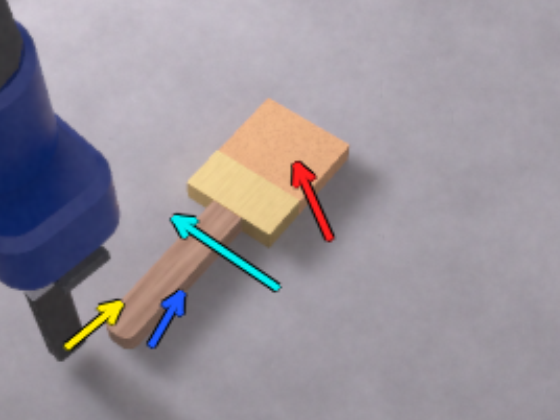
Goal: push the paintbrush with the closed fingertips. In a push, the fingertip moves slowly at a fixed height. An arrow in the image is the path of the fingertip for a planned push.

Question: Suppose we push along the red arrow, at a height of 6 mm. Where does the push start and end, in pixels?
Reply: From [329, 237] to [297, 165]

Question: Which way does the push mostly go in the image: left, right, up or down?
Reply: up

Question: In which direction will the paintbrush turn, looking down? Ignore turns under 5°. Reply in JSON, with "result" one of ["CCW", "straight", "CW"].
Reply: {"result": "CCW"}
